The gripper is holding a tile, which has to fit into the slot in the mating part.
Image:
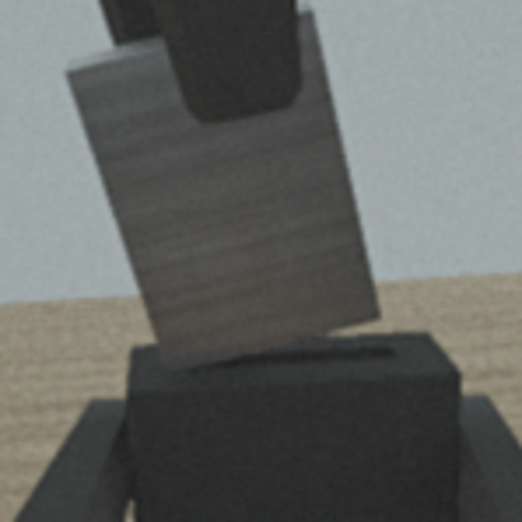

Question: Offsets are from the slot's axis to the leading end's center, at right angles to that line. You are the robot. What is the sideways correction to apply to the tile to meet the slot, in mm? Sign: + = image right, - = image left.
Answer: +1.9 mm
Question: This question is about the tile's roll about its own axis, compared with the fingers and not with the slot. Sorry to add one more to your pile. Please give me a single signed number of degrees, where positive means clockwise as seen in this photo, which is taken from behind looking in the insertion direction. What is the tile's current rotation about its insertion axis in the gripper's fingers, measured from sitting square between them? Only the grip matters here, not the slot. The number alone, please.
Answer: 26
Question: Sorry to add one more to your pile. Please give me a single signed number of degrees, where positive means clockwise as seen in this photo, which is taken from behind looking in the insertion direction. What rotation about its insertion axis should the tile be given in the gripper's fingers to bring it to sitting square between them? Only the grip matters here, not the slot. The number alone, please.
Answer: -26
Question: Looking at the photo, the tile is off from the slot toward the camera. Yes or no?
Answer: Yes
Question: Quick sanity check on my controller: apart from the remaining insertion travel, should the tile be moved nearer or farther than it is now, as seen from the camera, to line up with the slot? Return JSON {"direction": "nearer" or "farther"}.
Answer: {"direction": "farther"}
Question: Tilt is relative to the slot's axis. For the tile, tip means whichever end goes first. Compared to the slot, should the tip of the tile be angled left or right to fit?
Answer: Left.
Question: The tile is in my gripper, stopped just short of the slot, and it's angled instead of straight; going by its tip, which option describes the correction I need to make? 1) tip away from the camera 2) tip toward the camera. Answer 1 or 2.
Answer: 2
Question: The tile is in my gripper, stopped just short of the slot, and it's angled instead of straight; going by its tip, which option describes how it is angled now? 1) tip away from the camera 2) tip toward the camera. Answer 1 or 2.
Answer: 1
